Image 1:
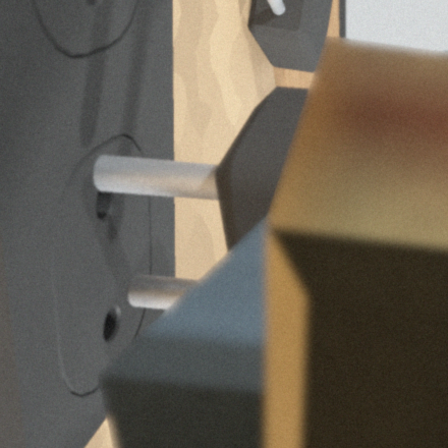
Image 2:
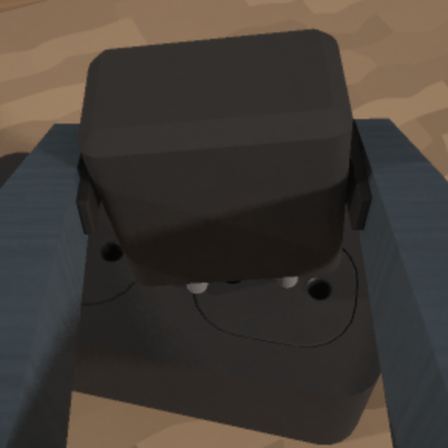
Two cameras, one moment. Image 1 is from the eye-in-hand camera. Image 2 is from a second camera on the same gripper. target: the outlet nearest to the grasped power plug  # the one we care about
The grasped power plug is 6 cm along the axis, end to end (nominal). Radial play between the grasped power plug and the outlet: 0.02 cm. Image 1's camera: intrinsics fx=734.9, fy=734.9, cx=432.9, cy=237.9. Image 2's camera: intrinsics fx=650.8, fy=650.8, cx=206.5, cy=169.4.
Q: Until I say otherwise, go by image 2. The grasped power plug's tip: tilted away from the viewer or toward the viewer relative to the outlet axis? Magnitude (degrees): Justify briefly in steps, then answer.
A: Tip at (242, 282)
50 mm back along its center line: (217, 125)
If it were straight, that would be at (245, 121)
The difference has a component of 4.8 px toward the viewer
At about 4.83 px/mm, that's 4.8 / 4.83 = 1.0 mm
Its rear end leans asin(1.0 / 50) = 1° that way, so its tip points away from the viewer
=> Away, 1°
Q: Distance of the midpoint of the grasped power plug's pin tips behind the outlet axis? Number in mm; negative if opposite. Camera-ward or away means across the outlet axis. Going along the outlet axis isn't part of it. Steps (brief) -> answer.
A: Image 2: tip at (242, 282), outlet at (275, 280)
Image 1: tip at (116, 234), outlet at (109, 265)
Let g be the gap along the axis, d the offset away from image 2's camera, and s the offset to the right in image 2
s ≈ -7.0 mm
In image 2 it looks -1.2 mm out along the axis: 0.49 g + 0.87 d + 0.04 s = -1.2
In image 1 it looks 0.2 mm out along the axis: 0.92 g + 0.31 d + 0.23 s = 0.2
Solving: g = 2.9 mm, d = -2.7 mm
=> -2.7
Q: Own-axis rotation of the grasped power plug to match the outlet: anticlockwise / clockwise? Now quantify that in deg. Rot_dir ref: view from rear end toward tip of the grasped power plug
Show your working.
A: Across its tip, its midline runs from (188, 286) to (296, 279)
Matched to the outlet, that would run from (189, 275) to (296, 290)
So it's rolled about 13° anticlockwise
=> Clockwise, 13°
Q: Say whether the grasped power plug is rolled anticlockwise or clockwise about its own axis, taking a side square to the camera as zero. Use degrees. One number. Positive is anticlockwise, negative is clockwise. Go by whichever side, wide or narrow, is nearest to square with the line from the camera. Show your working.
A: Across its tip, its midline runs from (188, 286) to (296, 279)
Square to the camera, that would run from (188, 290) to (296, 274)
So it's rolled about 6° clockwise
=> -6
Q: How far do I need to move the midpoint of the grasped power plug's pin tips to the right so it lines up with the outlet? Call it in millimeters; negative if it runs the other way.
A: +7.0
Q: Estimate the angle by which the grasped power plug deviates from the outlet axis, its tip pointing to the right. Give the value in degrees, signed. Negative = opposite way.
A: +5
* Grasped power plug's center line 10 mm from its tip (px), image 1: (191, 241)
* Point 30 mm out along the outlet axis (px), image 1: (324, 297)
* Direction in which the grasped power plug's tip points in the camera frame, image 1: [-0.99, -0.09, 0.06]
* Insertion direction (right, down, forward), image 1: [-0.99, -0.15, 0.00]
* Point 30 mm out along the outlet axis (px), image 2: (283, 199)
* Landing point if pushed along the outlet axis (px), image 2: (242, 289)
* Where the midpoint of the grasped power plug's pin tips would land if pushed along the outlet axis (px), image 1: (94, 231)
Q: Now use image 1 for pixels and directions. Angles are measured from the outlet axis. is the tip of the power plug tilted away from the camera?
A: yes
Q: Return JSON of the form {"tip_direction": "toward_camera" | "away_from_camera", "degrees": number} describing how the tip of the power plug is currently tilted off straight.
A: {"tip_direction": "away_from_camera", "degrees": 4}
